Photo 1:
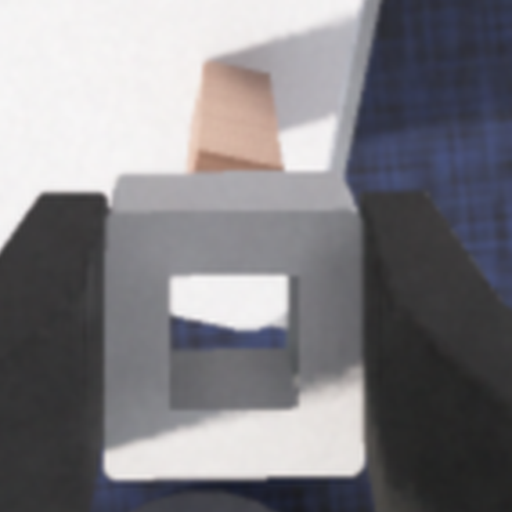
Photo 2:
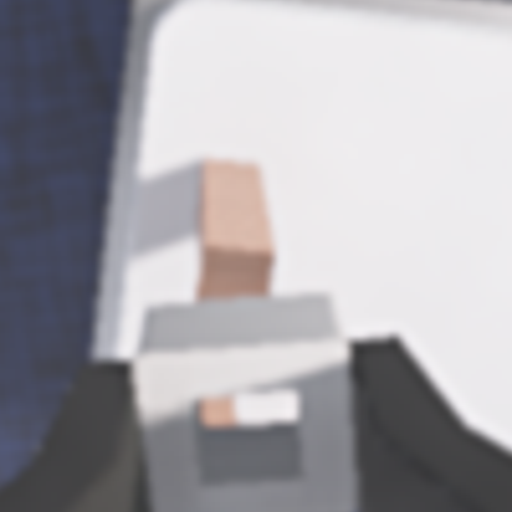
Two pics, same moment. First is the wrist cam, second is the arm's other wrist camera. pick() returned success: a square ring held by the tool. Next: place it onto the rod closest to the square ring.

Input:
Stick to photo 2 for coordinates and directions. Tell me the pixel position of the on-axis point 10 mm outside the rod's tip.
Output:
x=238, y=313

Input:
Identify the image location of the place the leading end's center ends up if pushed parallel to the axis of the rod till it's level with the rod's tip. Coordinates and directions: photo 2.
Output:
x=239, y=290

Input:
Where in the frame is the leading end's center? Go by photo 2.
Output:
x=247, y=381

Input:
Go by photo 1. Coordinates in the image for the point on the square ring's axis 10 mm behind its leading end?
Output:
x=233, y=333

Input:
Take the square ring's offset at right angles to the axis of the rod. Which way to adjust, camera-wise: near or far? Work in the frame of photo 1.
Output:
Far.

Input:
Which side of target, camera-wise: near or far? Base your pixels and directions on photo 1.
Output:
Near.

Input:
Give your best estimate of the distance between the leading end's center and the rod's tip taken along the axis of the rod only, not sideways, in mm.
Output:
26

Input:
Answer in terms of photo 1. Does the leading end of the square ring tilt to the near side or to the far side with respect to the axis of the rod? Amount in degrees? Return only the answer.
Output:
2° to the far side

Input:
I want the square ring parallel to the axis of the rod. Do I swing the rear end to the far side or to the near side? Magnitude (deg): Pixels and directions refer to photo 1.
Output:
2° to the far side

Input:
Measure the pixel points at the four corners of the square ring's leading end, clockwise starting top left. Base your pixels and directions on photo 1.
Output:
x=113, y=171, x=343, y=169, x=345, y=407, x=112, y=410

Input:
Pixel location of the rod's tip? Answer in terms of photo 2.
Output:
x=235, y=283

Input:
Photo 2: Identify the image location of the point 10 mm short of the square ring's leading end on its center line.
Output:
x=248, y=430

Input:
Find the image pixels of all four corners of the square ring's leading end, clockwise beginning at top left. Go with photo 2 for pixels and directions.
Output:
x=143, y=303, x=335, y=288, x=346, y=453, x=162, y=466

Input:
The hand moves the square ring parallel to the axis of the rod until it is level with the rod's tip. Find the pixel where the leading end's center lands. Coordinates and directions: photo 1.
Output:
x=228, y=192

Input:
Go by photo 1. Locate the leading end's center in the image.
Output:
x=229, y=289

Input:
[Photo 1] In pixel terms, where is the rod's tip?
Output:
x=231, y=202

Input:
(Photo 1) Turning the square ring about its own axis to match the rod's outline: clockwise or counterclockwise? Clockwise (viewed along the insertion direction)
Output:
Clockwise

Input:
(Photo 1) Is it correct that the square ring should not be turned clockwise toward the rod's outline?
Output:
No

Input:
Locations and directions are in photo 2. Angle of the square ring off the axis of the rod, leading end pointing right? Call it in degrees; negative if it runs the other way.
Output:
2
